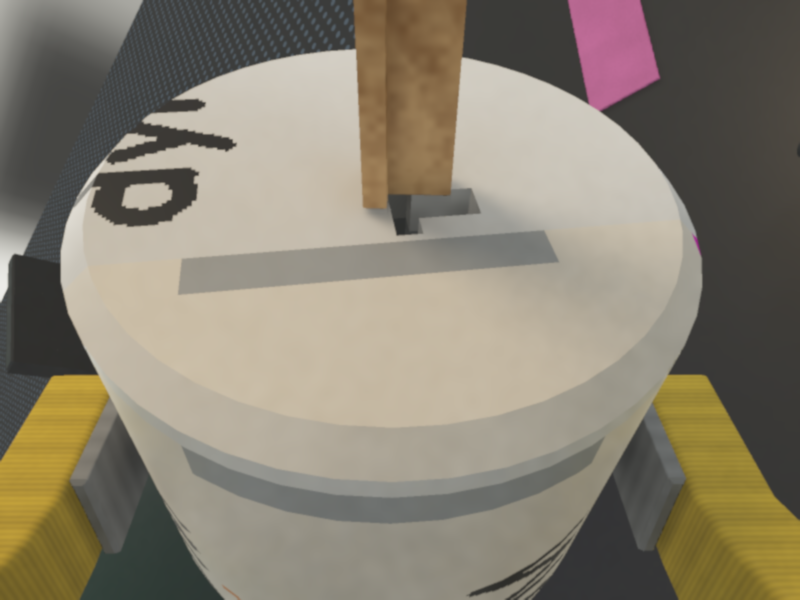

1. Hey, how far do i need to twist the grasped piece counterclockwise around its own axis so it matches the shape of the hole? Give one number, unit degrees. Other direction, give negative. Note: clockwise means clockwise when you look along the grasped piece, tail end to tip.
11

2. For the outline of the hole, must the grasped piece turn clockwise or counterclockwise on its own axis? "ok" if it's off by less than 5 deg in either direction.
Counterclockwise

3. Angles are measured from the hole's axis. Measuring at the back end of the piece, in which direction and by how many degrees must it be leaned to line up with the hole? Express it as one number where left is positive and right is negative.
-2°

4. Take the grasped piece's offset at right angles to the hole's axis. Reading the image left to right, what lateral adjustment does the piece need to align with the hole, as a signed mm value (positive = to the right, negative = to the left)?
+2.3 mm

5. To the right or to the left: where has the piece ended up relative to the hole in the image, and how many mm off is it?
To the left, 2.3 mm

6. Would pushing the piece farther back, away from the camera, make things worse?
Yes

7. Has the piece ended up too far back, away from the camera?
Yes
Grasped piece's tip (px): (407, 185)
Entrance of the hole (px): (433, 203)
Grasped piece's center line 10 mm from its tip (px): (410, 78)

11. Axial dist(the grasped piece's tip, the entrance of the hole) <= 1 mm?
Yes
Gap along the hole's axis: 0.3 mm
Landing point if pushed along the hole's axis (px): (407, 187)
